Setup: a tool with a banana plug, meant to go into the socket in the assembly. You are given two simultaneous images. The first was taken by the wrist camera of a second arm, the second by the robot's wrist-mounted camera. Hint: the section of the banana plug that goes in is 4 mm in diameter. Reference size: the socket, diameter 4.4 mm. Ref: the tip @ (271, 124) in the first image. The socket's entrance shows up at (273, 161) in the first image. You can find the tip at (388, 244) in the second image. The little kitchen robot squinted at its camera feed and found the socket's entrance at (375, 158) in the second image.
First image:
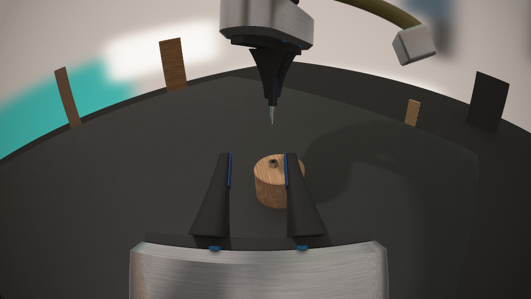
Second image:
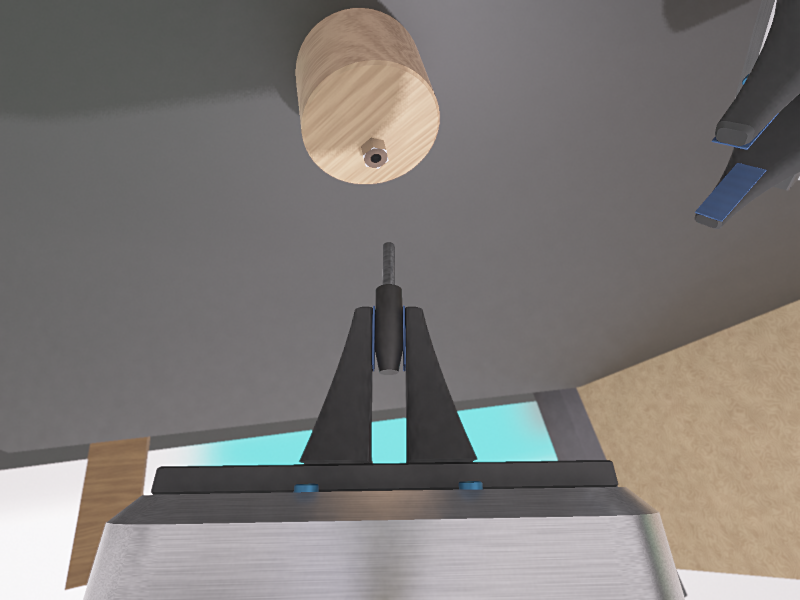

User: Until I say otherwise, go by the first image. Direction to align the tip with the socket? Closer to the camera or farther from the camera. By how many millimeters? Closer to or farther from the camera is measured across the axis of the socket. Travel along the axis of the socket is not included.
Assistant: closer, 2.5 mm

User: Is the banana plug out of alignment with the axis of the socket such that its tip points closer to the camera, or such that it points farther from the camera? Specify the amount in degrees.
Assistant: closer, 9 deg
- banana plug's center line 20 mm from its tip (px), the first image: (272, 103)
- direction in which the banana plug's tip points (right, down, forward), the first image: [-0.03, 0.93, 0.37]
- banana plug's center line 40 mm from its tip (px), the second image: (388, 357)
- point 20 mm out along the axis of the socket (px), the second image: (384, 196)
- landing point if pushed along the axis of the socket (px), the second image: (370, 161)
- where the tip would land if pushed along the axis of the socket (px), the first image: (273, 160)

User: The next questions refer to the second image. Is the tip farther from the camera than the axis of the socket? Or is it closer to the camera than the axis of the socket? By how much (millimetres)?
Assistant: farther, 0.7 mm
